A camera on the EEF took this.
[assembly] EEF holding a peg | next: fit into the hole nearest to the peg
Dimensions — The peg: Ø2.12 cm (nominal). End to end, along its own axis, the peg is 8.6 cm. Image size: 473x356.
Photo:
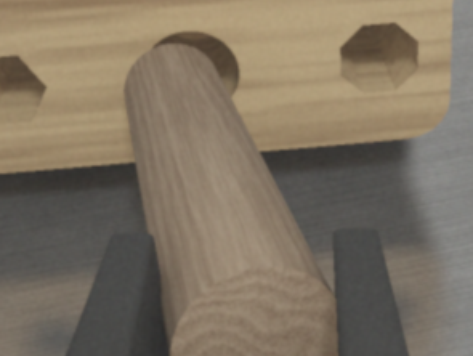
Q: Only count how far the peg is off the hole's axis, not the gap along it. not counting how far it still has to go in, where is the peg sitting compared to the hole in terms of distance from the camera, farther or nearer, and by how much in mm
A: farther, 3 mm
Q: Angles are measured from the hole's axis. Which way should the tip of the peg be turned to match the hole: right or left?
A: Right
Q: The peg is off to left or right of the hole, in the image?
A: Left
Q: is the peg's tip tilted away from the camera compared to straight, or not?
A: yes
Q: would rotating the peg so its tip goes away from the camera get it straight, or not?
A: no
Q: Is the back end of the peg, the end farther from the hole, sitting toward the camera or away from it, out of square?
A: Toward the camera
